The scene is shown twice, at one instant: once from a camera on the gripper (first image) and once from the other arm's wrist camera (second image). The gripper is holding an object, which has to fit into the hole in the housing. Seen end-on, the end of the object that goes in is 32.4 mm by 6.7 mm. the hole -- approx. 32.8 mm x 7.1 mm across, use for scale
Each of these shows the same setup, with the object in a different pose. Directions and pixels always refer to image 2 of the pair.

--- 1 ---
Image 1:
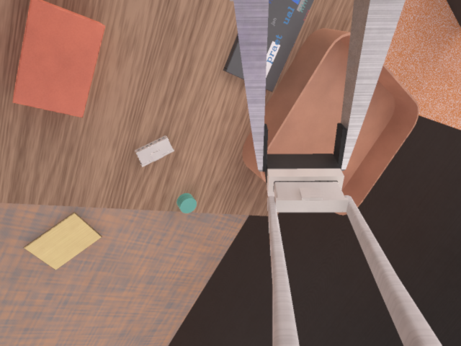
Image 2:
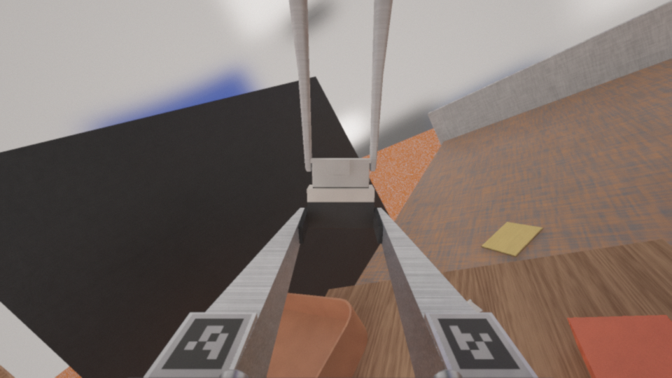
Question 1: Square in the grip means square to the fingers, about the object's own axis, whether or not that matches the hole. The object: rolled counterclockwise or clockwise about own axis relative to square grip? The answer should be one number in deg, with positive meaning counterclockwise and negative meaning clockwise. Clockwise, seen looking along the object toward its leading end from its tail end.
0
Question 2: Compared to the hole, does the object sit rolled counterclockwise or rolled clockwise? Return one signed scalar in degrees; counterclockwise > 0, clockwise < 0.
0
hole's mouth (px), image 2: (340, 186)
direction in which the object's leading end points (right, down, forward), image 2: [0.00, 0.97, 0.23]
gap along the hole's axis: 0 mm

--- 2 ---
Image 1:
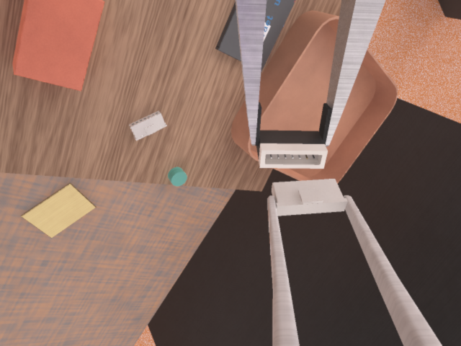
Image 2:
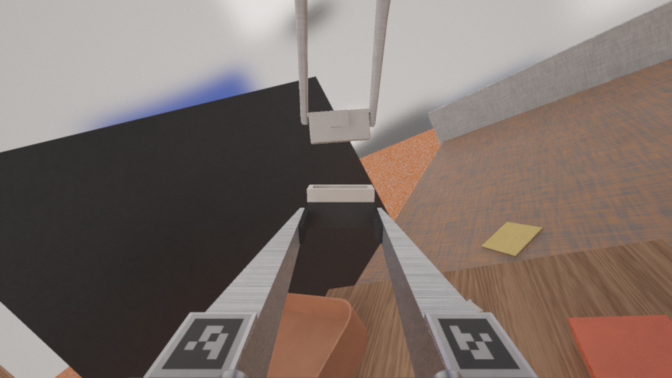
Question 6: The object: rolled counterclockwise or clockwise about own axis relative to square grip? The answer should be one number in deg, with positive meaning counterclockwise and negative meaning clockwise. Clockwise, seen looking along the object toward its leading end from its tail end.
-1
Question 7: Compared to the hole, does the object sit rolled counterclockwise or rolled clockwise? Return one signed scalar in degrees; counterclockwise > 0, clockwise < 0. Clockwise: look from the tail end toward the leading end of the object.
2
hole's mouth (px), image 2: (340, 186)
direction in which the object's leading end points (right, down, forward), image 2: [0.07, 0.99, 0.10]
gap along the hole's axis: 26 mm

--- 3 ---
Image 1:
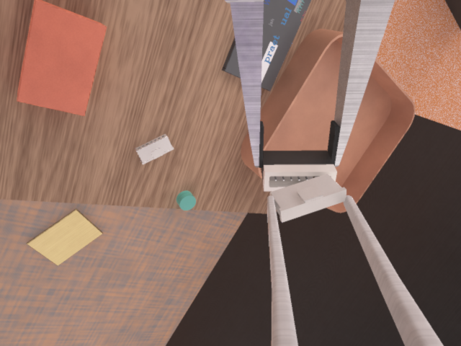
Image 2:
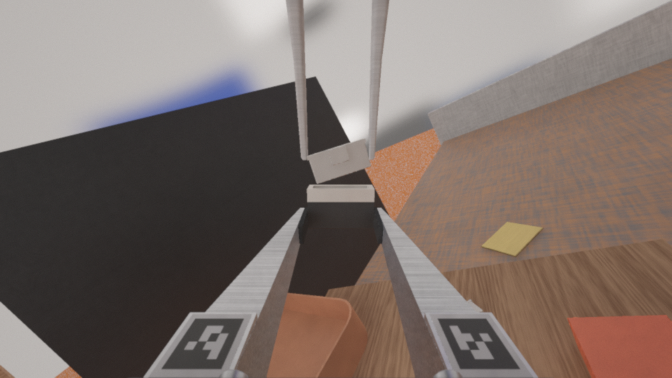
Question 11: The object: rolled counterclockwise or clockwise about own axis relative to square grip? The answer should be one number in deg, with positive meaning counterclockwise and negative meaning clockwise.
9
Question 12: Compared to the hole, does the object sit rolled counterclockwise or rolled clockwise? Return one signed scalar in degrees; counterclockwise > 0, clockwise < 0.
9
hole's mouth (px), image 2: (340, 186)
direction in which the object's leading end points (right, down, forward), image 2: [0.29, 0.93, 0.22]
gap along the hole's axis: 8 mm
